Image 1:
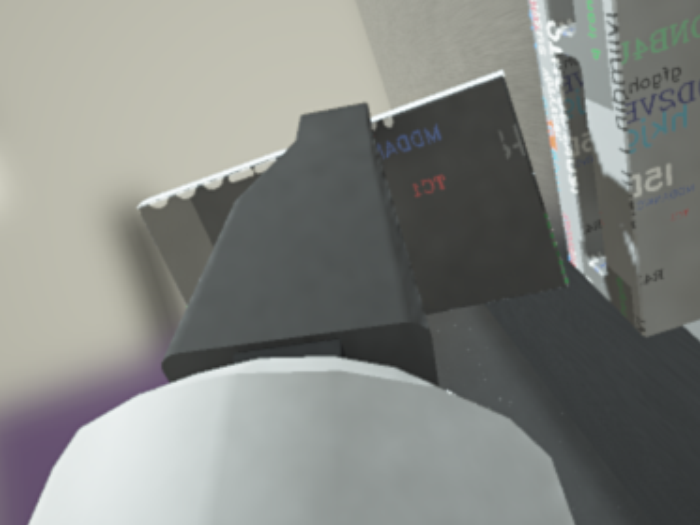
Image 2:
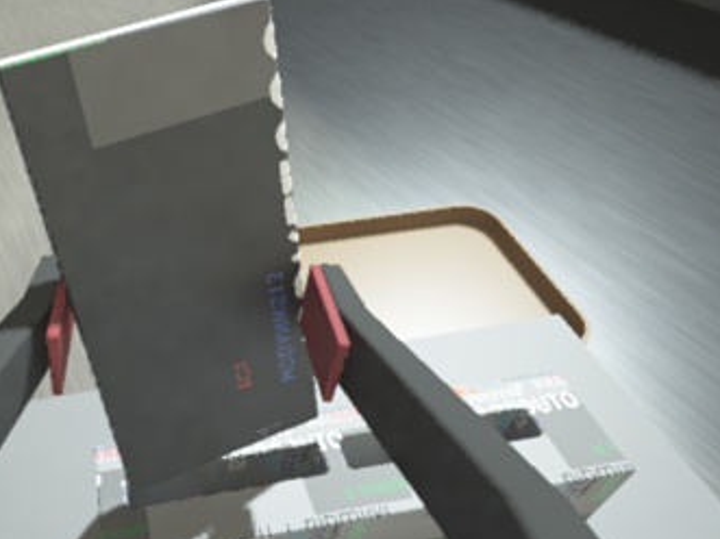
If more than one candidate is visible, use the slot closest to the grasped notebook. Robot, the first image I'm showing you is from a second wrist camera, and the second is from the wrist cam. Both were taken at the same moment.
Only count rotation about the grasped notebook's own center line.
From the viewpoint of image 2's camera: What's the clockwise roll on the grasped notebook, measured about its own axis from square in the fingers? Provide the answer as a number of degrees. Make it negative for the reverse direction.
-18
